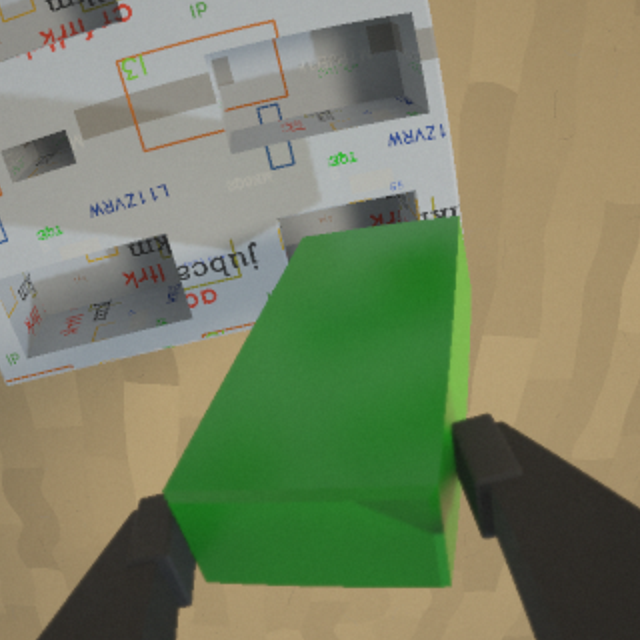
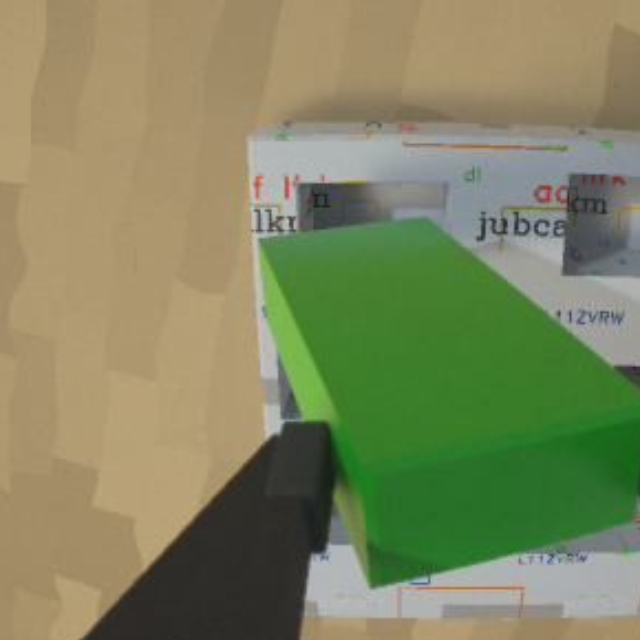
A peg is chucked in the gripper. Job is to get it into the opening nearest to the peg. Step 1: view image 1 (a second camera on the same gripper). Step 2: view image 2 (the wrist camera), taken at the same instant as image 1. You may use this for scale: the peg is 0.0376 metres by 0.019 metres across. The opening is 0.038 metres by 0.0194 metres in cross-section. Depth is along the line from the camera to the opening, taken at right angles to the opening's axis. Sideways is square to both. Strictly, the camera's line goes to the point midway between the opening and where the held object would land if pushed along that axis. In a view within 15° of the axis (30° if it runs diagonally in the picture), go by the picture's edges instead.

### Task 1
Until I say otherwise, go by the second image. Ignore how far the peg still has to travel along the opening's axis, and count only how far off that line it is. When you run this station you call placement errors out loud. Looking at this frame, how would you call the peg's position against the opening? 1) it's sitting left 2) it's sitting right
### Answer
1

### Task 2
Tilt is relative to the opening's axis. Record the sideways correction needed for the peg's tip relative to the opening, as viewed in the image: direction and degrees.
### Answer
Right, 18°

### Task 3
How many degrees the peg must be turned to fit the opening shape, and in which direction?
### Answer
3° clockwise

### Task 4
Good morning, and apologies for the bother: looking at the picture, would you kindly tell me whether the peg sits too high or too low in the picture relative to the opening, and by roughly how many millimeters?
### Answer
Too low, by 4 mm

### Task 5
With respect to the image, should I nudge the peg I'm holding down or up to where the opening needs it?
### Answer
up

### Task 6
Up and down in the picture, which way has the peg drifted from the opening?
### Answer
Down
